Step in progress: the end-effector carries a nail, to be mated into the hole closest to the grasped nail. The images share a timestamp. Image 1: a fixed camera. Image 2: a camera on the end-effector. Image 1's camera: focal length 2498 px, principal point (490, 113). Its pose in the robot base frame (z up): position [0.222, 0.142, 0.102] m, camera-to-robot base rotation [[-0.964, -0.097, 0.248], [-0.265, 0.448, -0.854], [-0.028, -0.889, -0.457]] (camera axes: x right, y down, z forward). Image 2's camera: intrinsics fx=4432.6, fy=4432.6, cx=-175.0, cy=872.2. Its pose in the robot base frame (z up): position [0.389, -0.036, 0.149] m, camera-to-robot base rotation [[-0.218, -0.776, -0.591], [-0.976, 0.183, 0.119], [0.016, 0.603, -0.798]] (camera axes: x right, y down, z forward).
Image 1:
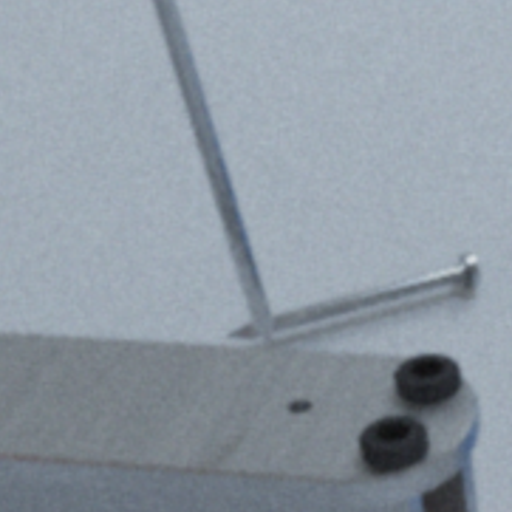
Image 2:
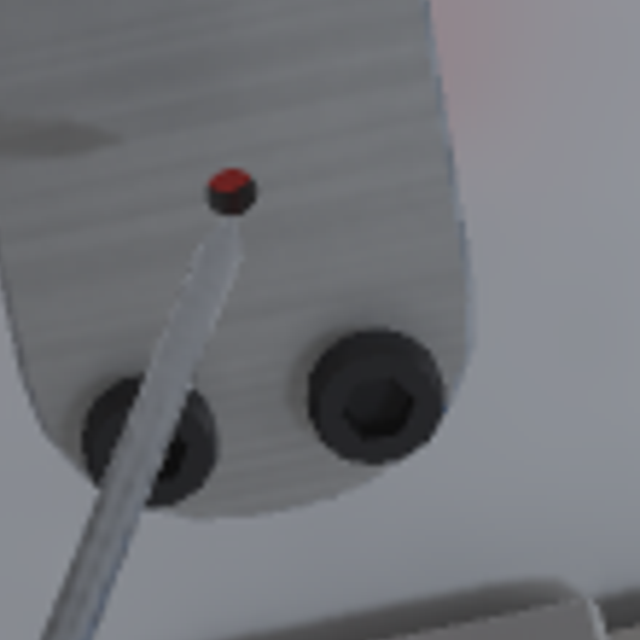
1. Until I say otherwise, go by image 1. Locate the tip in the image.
(269, 344)
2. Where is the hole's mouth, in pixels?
(299, 406)
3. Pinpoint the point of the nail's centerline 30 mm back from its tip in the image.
(193, 96)
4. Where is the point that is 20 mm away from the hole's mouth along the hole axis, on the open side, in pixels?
(268, 214)
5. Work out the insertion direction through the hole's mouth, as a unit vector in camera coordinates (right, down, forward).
[0.10, 0.89, 0.44]
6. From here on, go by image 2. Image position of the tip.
(233, 218)
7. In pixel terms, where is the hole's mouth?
(231, 193)
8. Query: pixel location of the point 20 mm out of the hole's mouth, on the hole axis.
(269, 397)
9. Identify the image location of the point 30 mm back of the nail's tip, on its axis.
(83, 596)
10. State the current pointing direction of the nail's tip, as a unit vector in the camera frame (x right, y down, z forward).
[0.26, -0.59, 0.77]
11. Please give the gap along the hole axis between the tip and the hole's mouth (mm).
6.6 mm
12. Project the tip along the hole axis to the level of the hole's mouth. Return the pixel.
(221, 155)
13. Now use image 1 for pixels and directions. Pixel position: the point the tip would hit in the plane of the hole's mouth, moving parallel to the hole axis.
(279, 406)
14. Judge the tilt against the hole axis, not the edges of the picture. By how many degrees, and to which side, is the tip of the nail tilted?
5° to the right
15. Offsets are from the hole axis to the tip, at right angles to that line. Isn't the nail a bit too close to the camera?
No
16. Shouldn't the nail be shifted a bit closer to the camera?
Yes
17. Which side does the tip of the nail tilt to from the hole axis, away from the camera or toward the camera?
away
